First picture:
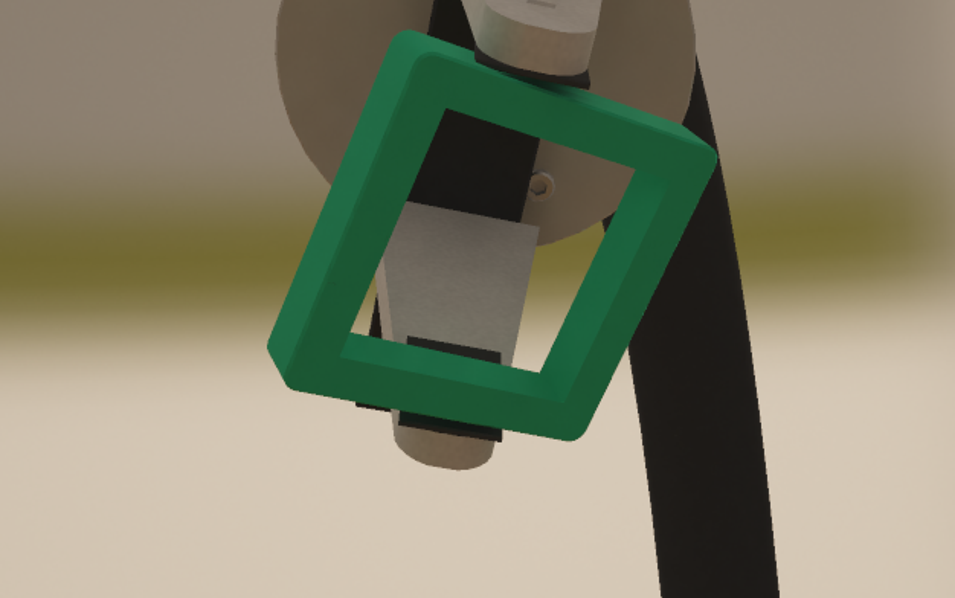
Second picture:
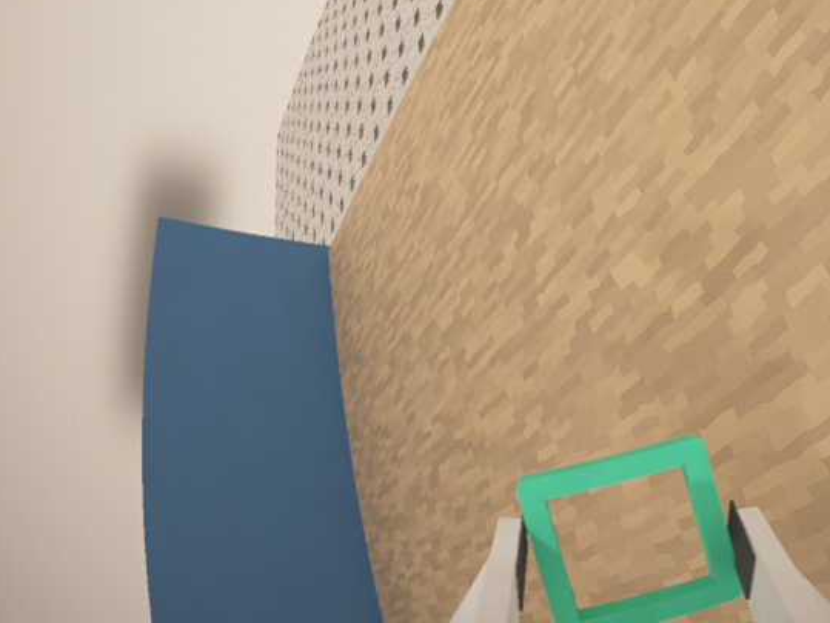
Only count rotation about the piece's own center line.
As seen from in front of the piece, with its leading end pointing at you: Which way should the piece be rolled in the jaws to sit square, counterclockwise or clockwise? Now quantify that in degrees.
Counterclockwise, 13°
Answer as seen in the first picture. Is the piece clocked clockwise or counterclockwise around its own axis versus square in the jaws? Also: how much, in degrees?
Clockwise, 13°
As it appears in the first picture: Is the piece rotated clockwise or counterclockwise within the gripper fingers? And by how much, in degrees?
Clockwise, 13°
